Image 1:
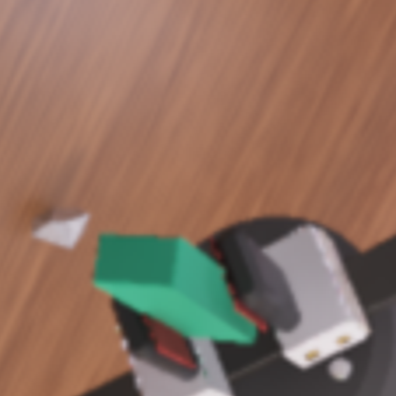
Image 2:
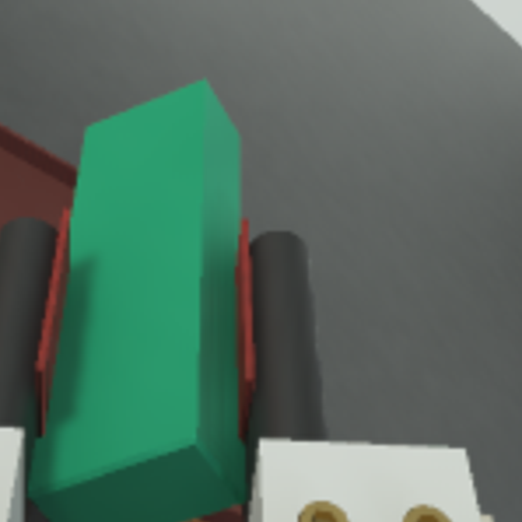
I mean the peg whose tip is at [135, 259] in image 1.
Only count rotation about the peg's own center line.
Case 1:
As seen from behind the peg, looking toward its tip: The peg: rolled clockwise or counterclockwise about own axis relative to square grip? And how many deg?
Counterclockwise, 30.6°

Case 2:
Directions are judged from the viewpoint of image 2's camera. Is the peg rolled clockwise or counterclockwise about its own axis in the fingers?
Counterclockwise

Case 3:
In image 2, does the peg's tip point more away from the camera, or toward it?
Away
